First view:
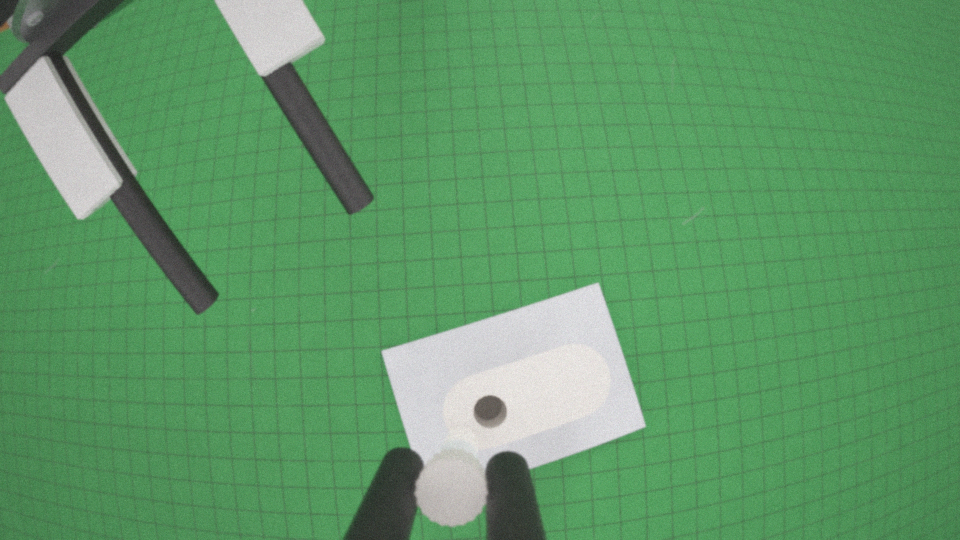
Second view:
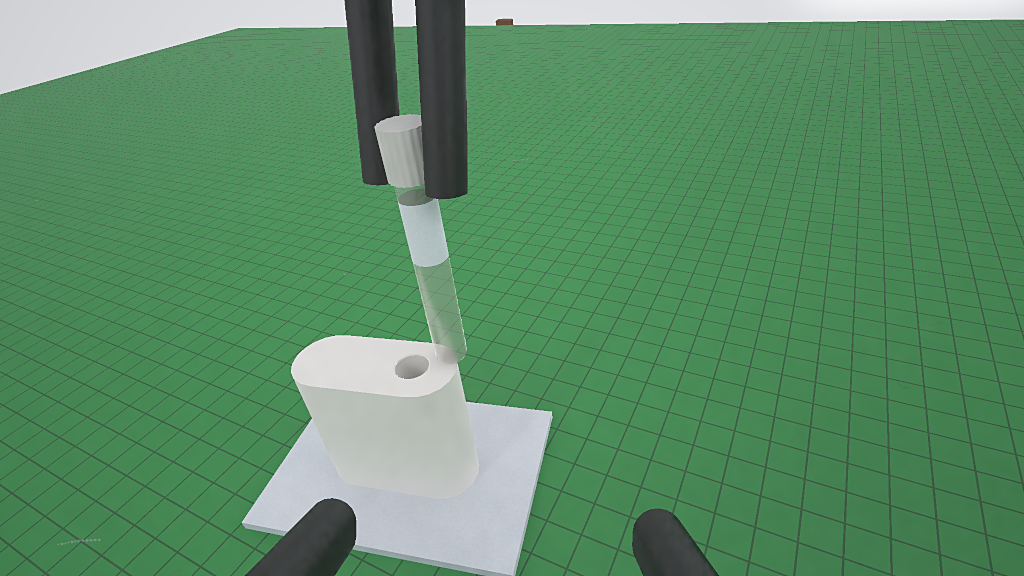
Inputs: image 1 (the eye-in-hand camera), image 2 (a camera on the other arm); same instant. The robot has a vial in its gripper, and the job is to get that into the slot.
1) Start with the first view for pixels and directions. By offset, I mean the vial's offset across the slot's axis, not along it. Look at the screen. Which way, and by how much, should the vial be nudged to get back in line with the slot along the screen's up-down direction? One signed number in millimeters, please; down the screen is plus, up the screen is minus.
-9.4 mm

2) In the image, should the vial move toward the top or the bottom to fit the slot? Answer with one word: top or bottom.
top

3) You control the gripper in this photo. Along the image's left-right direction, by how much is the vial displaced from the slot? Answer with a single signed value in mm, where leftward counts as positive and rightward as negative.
+9.0 mm

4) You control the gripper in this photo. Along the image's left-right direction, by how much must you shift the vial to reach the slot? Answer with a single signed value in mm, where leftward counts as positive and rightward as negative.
-9.0 mm

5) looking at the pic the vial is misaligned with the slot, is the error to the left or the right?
to the left
